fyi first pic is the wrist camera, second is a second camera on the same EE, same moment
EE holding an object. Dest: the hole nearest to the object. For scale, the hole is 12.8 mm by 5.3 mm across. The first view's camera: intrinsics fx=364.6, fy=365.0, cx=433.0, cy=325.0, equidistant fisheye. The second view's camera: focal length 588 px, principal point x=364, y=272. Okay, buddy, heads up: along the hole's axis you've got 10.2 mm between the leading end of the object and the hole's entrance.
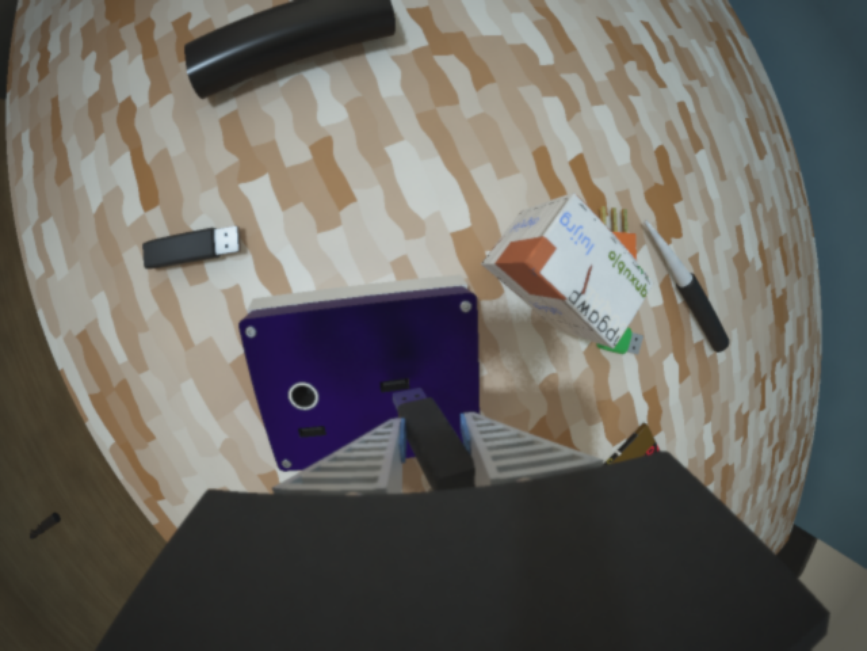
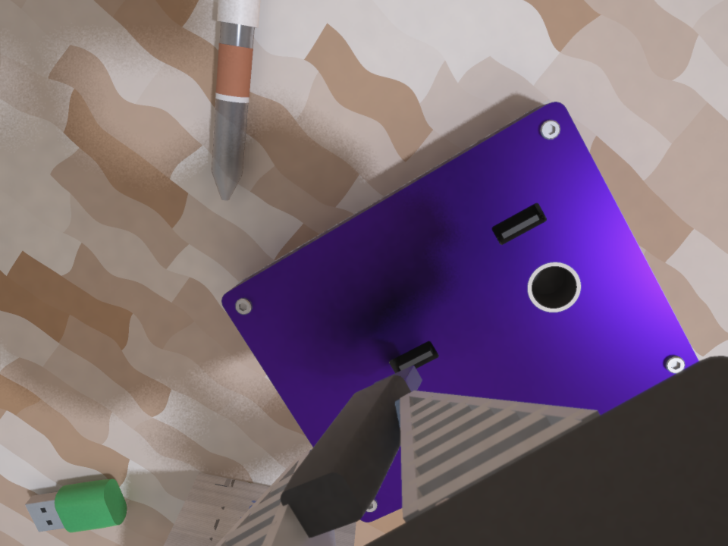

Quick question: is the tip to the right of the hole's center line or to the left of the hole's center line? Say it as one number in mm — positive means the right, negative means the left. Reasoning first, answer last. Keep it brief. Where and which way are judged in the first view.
Tip at x=407, y=394, hole at x=394, y=385
Gap along the axis ≈ 10.2 mm
Pushed straight in, it lands at x=404, y=384
Its miss has a component of 9.5 px to the right
Scale that way ≈ 2.31 px/mm
Offset = 9.5 / 2.31 = 4.1 mm
Answer: +4.1
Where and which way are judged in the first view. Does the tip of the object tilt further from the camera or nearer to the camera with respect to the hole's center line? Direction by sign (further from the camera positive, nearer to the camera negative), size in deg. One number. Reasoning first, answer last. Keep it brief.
If it were straight, the object would be seen about 28° from end-on
It's seen about 35° from end-on
Its back end leans 35 - 28 = 7° further from the camera, so its tip points nearer to the camera
Answer: -7
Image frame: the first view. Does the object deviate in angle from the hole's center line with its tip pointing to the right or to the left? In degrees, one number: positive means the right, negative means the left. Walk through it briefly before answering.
Tip at x=407, y=394
50 mm back along its center line: x=454, y=477
If it were straight, that would be at x=429, y=472
The difference has a component of 23.9 px to the right
At about 3.4 px/mm, that's 23.9 / 3.4 = 7.0 mm
Its back end leans asin(7.0 / 50) = 8° that way, so its tip points to the left
Answer: -8
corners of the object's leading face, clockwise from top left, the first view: x=392, y=393, x=420, y=387, x=421, y=396, x=393, y=402
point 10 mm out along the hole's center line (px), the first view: x=397, y=396
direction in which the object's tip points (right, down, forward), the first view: [-0.34, -0.34, 0.88]
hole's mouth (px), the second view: x=413, y=359
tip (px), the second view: x=397, y=381
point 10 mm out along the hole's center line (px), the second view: x=412, y=373
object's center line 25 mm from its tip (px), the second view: x=369, y=427
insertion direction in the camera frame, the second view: [0.13, -0.22, 0.97]
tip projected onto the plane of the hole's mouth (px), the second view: x=400, y=366
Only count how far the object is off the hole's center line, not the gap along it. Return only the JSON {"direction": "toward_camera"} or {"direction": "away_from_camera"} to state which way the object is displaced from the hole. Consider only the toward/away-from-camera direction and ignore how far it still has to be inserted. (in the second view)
{"direction": "away_from_camera"}
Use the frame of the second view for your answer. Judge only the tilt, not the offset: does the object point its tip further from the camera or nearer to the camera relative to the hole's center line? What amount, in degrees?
1° nearer
